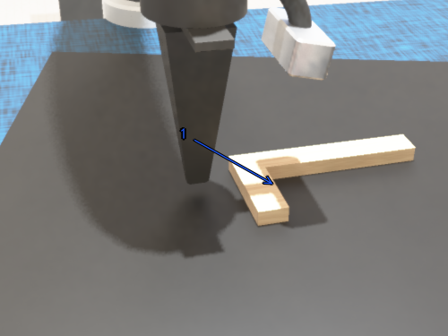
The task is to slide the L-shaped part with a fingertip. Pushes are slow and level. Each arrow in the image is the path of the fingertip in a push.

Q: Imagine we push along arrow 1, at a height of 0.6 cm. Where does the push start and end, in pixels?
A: From (194, 140) to (271, 183)

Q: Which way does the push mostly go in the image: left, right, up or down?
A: right

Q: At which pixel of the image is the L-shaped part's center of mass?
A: (307, 168)

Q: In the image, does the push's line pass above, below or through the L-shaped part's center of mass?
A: Below it

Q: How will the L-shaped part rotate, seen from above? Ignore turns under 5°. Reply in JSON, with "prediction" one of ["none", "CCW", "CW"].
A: {"prediction": "CCW"}
